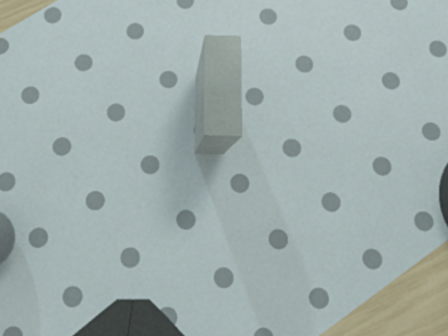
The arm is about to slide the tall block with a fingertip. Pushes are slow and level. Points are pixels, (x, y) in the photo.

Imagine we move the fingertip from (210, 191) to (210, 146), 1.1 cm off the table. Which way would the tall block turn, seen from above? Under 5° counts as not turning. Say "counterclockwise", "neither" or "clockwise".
neither
